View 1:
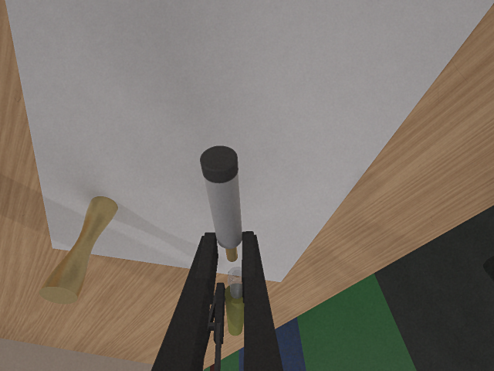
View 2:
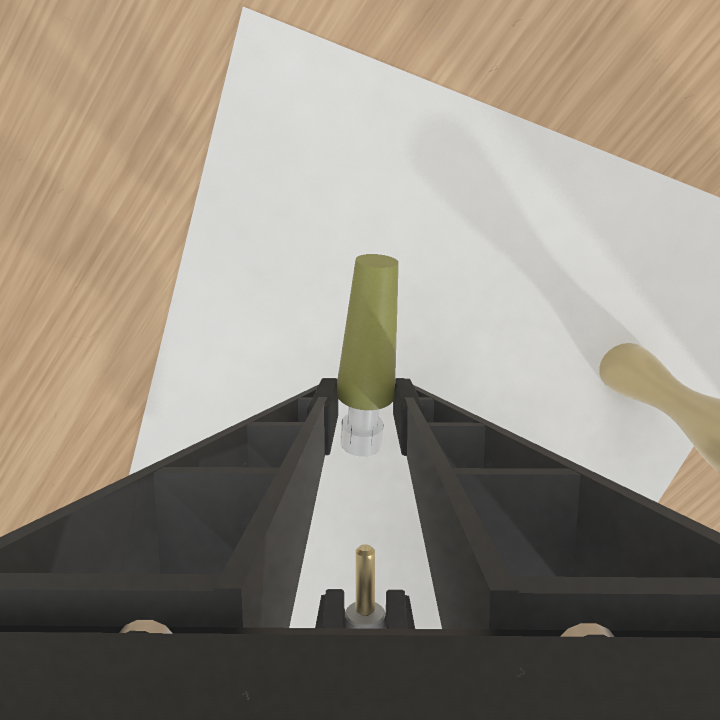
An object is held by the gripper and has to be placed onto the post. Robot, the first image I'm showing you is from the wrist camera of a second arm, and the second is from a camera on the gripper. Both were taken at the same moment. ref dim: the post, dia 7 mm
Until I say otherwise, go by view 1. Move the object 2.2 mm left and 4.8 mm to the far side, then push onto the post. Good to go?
No. That move goes the wrong way. Swing the object's tail end 7 deg right and 20 deg to the far side, pivoting on its leading end. Shift the object 2.2 mm left and 4.8 mm to the near side. Then guide it straight on.
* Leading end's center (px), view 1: (237, 273)
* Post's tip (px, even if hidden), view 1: (232, 257)
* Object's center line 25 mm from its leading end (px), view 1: (236, 296)
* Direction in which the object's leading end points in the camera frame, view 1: [0.05, -0.88, -0.48]
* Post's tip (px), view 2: (365, 547)
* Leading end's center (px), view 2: (360, 443)
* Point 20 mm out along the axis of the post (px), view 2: (365, 493)
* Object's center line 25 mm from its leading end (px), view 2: (366, 383)
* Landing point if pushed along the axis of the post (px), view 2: (360, 540)
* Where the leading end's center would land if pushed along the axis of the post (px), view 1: (235, 250)
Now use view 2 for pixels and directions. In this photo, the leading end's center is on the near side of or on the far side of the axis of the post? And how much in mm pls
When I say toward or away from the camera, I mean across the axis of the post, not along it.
Far side, 5.1 mm
